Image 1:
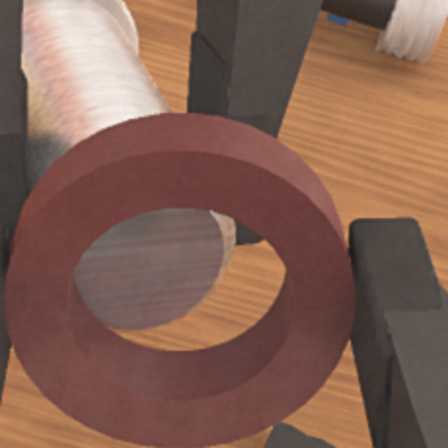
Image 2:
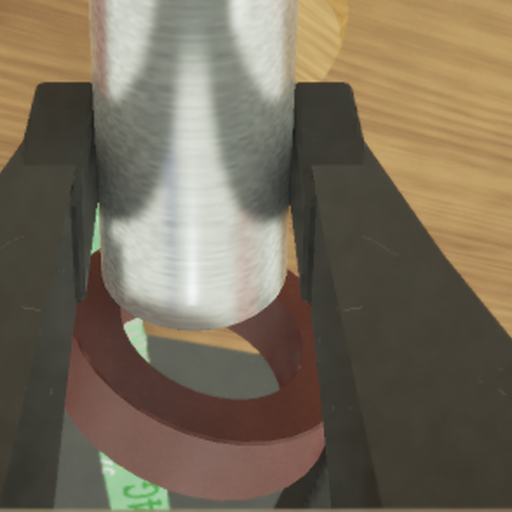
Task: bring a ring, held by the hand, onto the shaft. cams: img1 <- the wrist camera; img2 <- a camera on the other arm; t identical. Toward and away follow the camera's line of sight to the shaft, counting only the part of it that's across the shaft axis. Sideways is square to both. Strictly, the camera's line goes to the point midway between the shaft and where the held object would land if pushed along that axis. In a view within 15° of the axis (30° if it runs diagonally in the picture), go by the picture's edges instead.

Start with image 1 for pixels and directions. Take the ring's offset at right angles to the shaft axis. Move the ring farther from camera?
Yes
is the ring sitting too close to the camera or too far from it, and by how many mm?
too close to the camera, 1.7 mm
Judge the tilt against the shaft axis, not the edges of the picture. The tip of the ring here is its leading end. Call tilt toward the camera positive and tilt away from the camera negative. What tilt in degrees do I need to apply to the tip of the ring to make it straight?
+9°
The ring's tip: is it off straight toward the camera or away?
Away, by 9°.
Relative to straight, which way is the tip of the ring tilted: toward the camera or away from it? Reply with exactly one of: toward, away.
away
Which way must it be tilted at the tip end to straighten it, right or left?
left
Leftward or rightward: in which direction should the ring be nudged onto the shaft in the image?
Leftward
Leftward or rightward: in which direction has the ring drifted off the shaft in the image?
Rightward
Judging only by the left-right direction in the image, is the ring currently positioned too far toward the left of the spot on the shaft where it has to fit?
No
